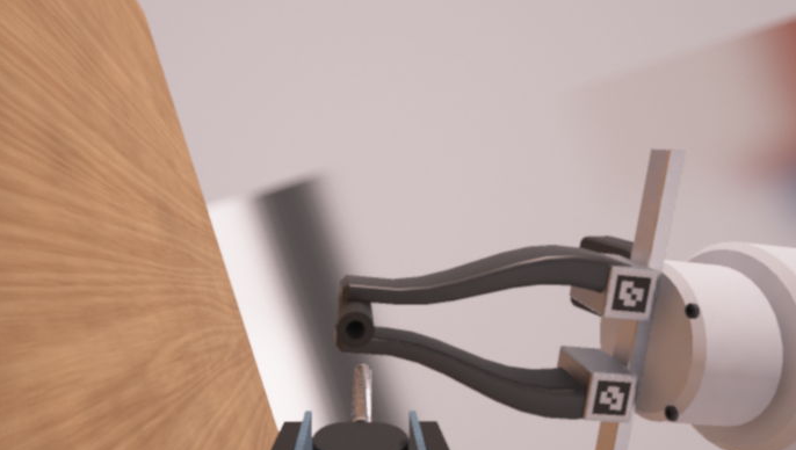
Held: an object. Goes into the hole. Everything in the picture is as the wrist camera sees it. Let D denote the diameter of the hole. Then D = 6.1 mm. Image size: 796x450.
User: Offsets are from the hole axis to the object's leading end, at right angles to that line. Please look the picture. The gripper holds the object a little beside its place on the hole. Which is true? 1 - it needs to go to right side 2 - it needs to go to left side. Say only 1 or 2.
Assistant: 2
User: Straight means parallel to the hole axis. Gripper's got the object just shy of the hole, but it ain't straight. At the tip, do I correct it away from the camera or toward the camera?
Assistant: Toward
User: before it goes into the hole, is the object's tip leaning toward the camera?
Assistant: no
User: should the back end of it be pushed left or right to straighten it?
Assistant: right
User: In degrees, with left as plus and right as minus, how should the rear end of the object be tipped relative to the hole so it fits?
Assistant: -2.0°
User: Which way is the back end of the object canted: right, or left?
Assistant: It's canted left.
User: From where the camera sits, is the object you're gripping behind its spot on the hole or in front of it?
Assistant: Behind
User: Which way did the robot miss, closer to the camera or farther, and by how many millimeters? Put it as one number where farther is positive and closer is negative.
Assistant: +8.7 mm
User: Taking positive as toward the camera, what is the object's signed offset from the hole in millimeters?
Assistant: -8.7 mm
